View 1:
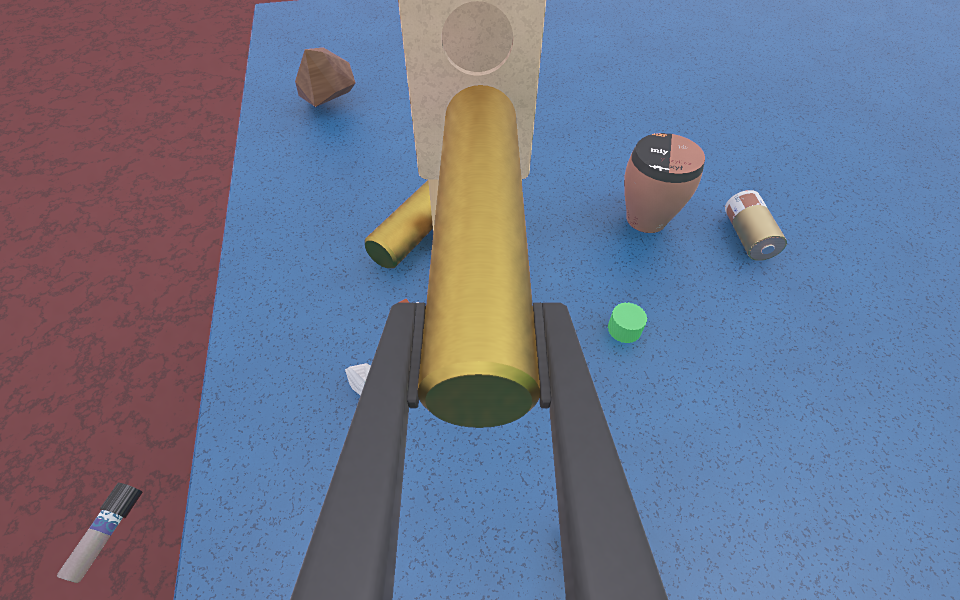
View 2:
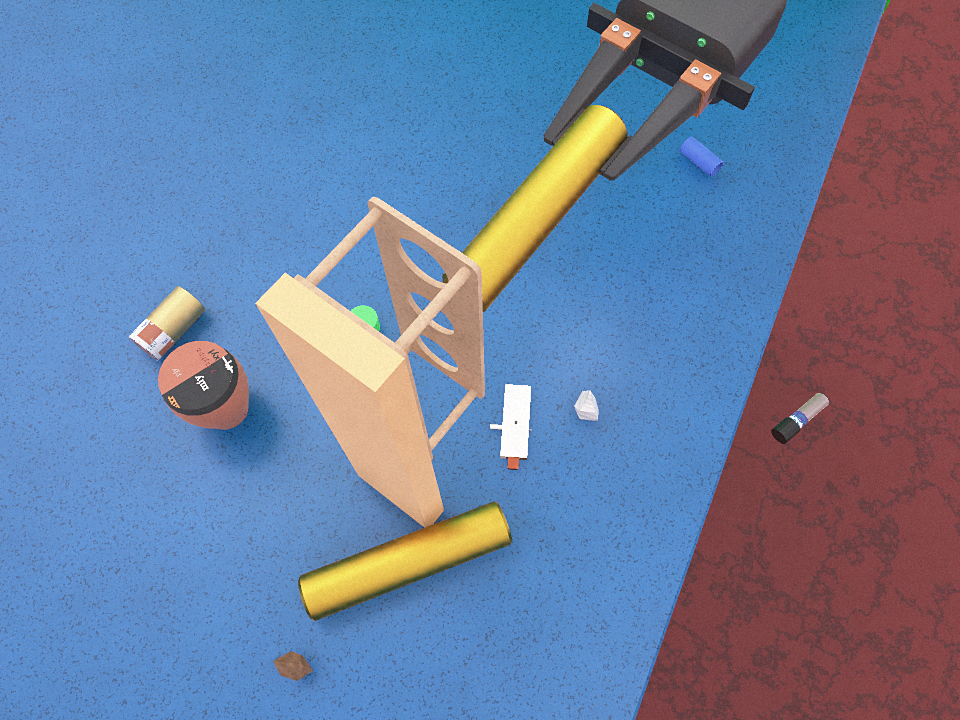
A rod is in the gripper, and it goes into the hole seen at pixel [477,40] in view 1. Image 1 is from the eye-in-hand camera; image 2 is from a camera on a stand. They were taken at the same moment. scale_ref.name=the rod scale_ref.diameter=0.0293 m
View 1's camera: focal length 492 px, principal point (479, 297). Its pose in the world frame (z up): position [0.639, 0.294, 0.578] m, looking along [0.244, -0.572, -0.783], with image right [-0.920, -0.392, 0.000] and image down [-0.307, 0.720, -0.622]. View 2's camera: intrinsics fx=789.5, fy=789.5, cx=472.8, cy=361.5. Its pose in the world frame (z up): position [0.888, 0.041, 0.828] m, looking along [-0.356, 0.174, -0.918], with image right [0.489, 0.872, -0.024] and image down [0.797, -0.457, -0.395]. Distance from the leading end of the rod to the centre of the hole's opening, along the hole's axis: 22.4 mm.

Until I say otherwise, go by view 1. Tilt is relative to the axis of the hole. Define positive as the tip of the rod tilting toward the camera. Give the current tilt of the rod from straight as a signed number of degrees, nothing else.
-3

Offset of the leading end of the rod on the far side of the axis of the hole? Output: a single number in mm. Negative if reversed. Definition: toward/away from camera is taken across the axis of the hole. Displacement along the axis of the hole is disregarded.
21.1

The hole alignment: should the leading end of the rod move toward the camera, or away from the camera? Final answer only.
toward
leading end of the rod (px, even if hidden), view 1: (480, 117)
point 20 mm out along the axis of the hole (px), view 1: (477, 64)
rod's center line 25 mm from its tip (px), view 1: (480, 150)
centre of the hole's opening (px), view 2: (434, 309)
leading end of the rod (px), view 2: (461, 295)
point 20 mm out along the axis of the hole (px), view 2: (459, 280)
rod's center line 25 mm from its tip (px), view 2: (490, 261)
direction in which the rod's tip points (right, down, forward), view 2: [-0.61, 0.75, -0.25]
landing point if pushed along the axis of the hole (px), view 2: (434, 326)
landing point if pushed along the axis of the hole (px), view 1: (480, 89)

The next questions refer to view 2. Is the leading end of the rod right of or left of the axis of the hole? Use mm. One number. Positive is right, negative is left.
6.0

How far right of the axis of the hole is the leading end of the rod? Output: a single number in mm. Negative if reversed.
6.0
